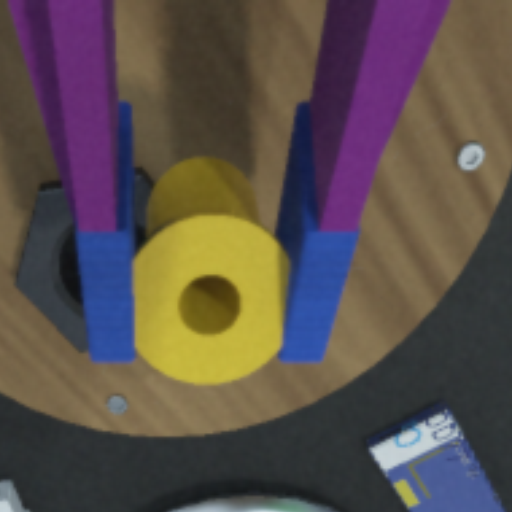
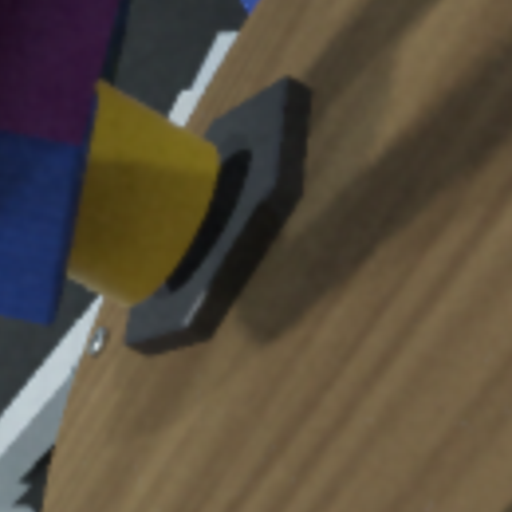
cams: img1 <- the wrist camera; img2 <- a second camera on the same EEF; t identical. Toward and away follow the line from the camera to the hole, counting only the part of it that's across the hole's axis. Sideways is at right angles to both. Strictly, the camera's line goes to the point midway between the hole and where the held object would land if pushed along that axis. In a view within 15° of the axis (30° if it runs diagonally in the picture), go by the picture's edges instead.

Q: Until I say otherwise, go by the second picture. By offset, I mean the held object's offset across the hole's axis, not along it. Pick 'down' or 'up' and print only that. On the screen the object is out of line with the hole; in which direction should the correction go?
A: up
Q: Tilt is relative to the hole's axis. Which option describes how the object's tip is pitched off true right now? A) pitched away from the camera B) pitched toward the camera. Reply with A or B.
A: A
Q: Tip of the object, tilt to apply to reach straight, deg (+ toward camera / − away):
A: 3°
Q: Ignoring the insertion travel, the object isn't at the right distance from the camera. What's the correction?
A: Move it farther from the camera.
